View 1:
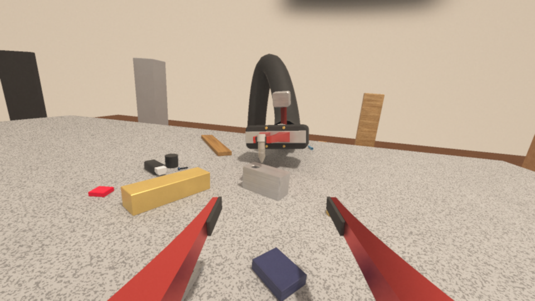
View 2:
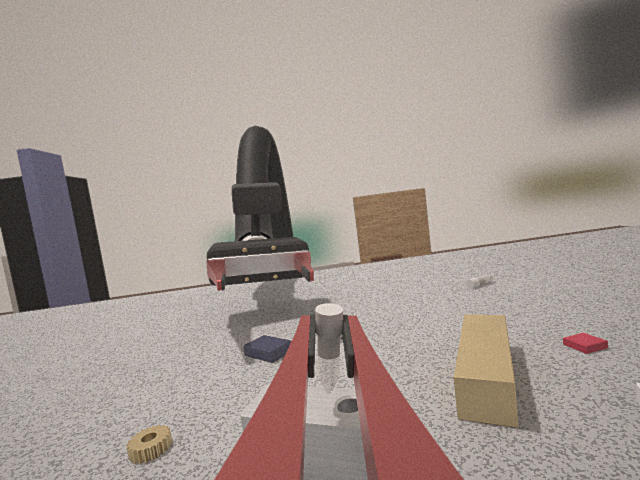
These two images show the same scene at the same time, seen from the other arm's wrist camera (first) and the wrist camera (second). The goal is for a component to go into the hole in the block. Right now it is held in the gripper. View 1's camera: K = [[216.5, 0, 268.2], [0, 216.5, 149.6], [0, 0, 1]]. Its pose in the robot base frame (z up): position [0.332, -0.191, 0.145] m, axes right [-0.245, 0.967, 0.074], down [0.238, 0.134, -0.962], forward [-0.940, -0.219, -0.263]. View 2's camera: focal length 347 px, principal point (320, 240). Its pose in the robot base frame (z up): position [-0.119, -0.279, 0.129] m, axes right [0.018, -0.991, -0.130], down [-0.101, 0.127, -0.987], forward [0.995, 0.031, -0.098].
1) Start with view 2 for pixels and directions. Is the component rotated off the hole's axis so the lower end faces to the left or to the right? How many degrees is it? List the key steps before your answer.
Lower end at (328, 392)
30 mm back along its center line: (328, 334)
If it were straight, that would be at (320, 330)
The difference has a component of 8.3 px to the right
At about 2.2 px/mm, that's 8.3 / 2.2 = 3.8 mm
Its back end leans asin(3.8 / 30) = 7° that way, so its lower end points to the left
So: left, 7°
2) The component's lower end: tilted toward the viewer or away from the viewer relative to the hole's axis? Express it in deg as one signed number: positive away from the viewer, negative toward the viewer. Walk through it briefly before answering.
If it were straight, the component would be seen about 61° from end-on
It's seen about 52° from end-on
Its back end leans 61 - 52 = 9° toward the viewer, so its lower end points away from the viewer
So: 9
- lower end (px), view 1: (261, 162)
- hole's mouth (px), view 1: (255, 166)
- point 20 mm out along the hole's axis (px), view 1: (256, 153)
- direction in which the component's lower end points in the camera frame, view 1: [0.02, 1.00, 0.10]
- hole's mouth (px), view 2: (350, 403)
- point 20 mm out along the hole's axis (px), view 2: (344, 363)
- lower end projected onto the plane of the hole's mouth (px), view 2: (330, 407)
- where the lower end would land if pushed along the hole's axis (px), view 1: (261, 167)
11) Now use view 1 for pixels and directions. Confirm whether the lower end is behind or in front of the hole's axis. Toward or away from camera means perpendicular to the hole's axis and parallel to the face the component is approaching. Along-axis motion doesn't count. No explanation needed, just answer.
in front
